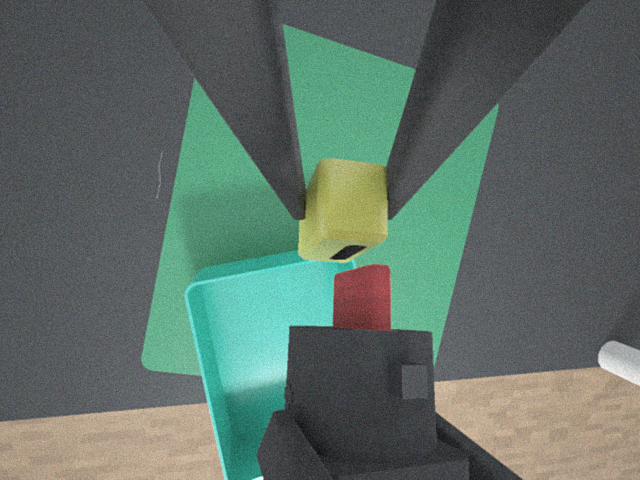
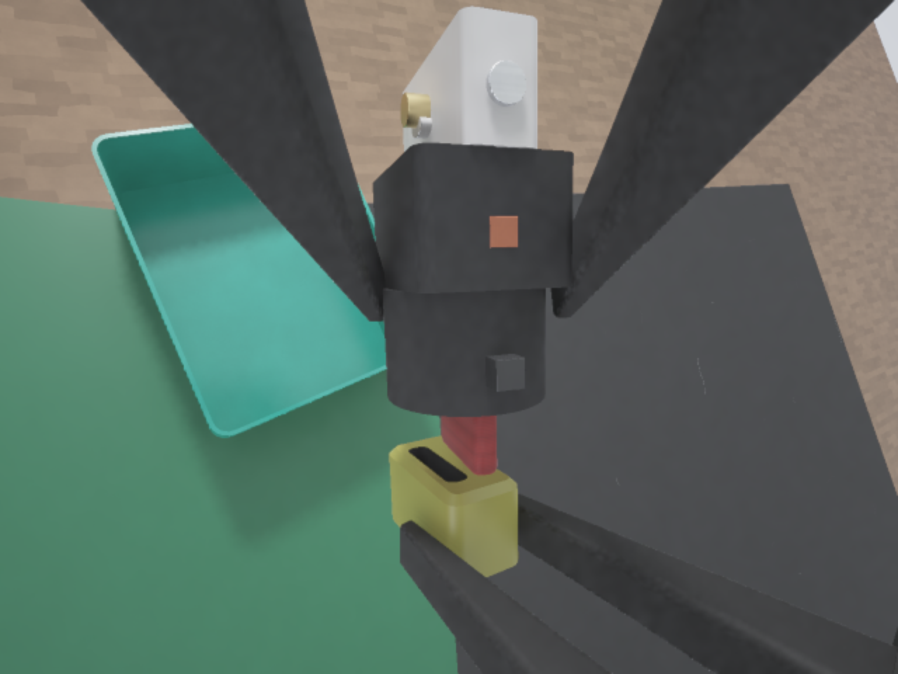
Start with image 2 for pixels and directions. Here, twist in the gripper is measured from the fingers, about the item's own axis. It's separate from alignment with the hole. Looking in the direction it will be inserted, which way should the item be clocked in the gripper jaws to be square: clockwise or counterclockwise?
Clockwise

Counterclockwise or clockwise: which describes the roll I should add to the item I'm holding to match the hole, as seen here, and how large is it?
Counterclockwise, 10°.

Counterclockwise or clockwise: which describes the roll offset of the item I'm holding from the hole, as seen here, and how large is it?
Clockwise, 10°.

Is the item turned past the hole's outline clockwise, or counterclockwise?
clockwise

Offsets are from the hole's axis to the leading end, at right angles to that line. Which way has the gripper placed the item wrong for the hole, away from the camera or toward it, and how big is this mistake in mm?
Toward the camera, 16.1 mm.

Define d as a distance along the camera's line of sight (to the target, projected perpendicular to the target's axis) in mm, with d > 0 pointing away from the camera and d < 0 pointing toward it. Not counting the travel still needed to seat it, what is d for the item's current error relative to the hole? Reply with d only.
-16.1

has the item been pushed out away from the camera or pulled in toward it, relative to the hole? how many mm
pulled in toward the camera, 16.1 mm

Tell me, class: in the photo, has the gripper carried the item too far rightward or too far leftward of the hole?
It has carried it too far rightward.

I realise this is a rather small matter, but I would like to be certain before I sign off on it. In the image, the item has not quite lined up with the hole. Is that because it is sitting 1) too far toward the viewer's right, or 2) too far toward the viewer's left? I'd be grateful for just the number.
1
